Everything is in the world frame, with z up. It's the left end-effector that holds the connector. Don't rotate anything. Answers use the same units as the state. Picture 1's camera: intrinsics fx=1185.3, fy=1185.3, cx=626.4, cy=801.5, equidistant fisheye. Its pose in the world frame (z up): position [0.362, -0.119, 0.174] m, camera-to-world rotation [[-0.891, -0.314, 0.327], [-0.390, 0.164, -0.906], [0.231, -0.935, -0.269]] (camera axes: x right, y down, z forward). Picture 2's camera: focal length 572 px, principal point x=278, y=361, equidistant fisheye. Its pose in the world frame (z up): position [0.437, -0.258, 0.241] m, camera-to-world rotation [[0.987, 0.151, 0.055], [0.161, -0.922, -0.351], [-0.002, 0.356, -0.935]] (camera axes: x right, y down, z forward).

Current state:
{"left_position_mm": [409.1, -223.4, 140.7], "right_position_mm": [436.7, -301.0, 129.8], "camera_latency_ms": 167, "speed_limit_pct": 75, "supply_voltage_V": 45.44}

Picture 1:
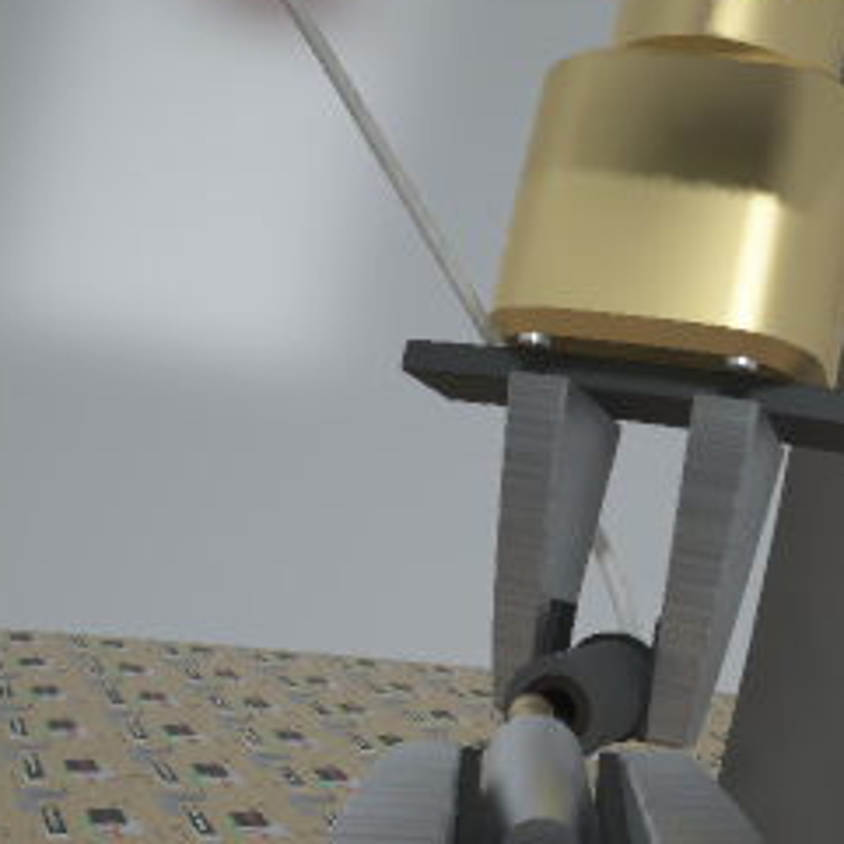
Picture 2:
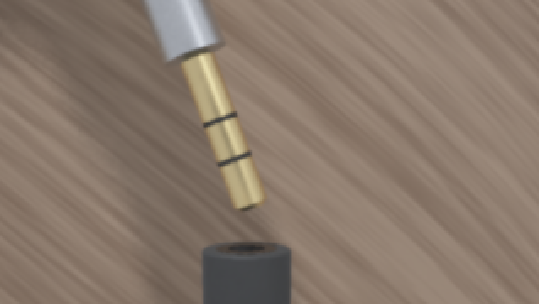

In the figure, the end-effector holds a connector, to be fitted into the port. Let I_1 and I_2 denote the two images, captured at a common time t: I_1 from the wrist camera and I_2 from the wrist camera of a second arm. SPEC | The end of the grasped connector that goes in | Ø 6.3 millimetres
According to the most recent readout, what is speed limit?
75%
